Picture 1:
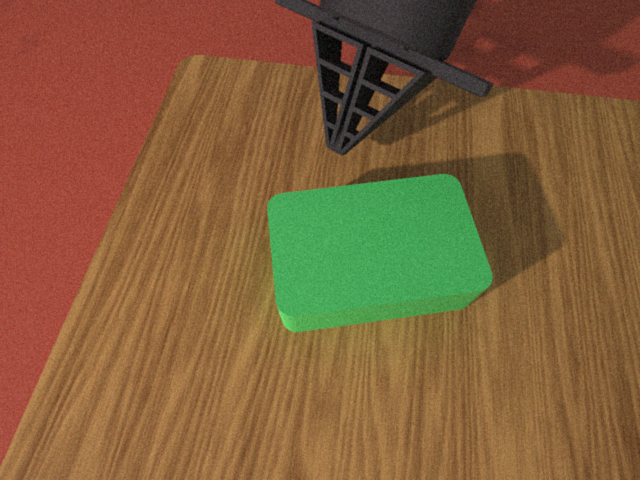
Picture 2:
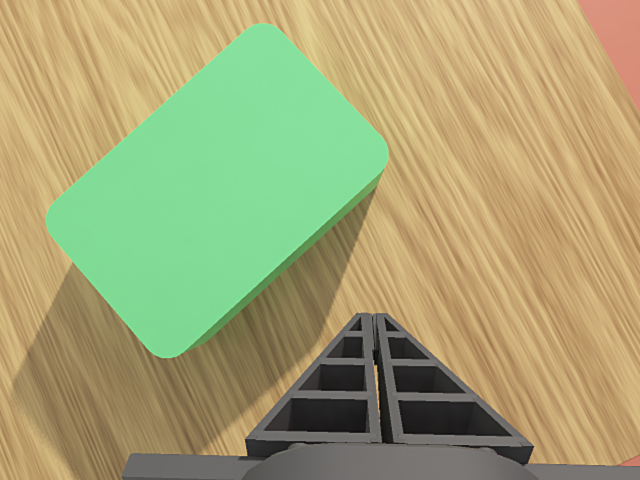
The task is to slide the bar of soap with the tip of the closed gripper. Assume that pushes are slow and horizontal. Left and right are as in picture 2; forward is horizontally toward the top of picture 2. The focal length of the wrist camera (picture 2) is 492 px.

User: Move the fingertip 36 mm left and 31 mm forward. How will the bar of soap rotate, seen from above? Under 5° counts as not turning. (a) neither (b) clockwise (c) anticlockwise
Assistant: a

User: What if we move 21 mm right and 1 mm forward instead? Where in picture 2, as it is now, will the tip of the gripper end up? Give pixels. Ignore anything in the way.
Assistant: (441, 317)
